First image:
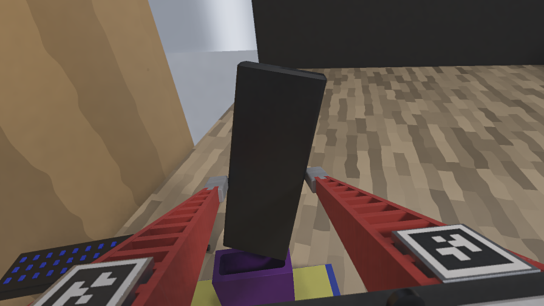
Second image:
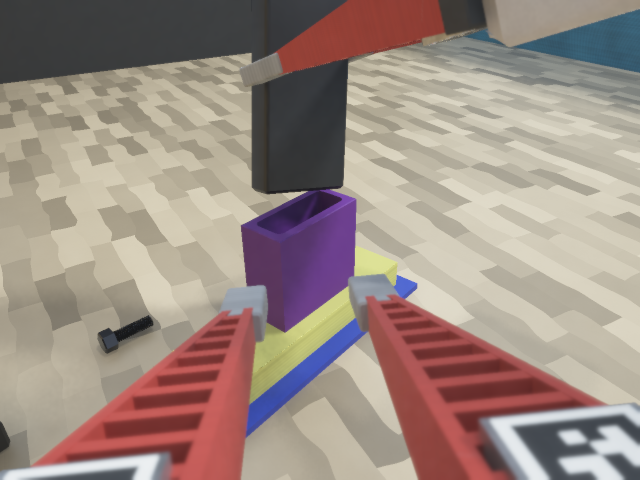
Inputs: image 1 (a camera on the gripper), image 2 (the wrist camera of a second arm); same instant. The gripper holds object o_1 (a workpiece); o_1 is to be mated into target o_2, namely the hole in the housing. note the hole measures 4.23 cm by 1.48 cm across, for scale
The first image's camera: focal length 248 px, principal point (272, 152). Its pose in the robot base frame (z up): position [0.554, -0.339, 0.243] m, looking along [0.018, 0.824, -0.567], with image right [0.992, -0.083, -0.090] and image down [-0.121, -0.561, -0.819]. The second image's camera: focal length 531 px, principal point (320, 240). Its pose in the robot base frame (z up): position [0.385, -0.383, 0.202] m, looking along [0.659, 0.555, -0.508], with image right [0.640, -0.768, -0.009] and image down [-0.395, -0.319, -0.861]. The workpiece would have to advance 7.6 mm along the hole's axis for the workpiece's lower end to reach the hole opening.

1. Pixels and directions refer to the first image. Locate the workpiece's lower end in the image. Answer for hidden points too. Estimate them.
(255, 247)
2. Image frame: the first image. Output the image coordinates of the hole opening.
(252, 260)
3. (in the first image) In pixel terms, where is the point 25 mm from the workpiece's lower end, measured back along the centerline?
(260, 216)
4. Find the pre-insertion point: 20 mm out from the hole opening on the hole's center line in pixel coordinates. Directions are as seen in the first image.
(247, 241)
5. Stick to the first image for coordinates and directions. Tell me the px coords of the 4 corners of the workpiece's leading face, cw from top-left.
(229, 235), (285, 248), (283, 260), (224, 246)
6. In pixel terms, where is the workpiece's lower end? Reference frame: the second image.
(298, 189)
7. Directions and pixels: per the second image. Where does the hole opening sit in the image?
(301, 210)
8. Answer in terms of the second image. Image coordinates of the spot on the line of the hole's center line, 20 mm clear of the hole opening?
(299, 167)
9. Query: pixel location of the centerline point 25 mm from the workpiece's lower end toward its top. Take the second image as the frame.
(300, 130)
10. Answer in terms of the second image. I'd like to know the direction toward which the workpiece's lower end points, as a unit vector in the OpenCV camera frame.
[-0.03, 0.97, 0.24]
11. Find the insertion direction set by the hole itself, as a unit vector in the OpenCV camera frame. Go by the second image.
[0.01, 0.86, 0.51]
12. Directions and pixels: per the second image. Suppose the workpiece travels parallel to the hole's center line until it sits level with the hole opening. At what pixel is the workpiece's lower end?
(299, 205)
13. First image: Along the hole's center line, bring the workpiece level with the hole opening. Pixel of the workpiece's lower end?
(257, 254)
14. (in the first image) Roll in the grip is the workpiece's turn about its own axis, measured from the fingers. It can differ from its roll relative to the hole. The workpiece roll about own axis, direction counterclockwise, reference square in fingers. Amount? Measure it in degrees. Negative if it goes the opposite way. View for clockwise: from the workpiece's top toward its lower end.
-14
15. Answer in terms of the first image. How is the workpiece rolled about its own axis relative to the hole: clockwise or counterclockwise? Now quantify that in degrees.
14° clockwise
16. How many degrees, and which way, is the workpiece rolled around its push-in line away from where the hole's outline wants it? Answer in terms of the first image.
14° clockwise.
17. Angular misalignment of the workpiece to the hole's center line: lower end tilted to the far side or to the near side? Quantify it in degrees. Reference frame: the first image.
7° to the near side
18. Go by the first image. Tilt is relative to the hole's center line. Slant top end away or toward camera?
toward
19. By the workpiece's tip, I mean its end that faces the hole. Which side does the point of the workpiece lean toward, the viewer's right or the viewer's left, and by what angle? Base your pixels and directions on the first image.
The viewer's left, 15°
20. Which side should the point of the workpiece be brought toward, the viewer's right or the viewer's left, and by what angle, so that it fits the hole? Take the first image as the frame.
The viewer's right, 15°
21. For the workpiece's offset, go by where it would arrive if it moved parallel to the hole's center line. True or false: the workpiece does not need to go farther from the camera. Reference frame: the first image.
True
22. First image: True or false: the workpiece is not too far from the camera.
False
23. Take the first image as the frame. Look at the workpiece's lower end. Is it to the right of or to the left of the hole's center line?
Right
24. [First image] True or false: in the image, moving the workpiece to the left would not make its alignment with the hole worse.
True
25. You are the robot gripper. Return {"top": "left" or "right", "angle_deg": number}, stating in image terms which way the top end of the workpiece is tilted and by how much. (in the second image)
{"top": "right", "angle_deg": 3}
